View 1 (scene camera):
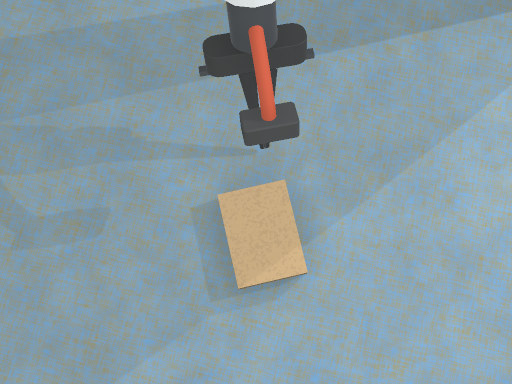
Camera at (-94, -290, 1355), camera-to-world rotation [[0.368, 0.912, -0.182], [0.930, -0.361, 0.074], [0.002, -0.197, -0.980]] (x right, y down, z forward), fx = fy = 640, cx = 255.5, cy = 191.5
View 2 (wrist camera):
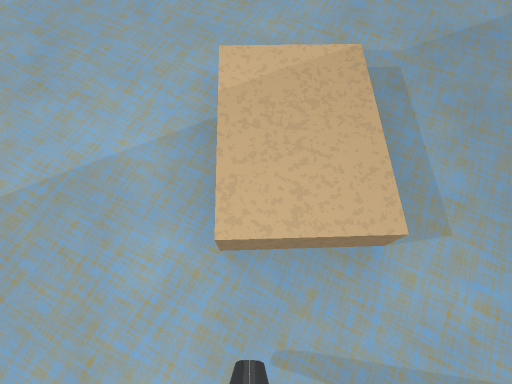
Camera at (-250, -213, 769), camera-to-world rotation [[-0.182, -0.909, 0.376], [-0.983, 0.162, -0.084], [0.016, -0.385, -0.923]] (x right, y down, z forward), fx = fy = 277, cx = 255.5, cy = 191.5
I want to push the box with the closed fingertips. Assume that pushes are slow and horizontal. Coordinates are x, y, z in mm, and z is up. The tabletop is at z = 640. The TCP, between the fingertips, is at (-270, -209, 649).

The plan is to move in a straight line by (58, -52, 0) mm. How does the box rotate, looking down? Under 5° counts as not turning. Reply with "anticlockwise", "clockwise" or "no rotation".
anticlockwise

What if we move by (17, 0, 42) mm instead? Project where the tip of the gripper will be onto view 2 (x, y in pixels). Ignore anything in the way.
(237, 320)

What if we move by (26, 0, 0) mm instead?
(238, 293)
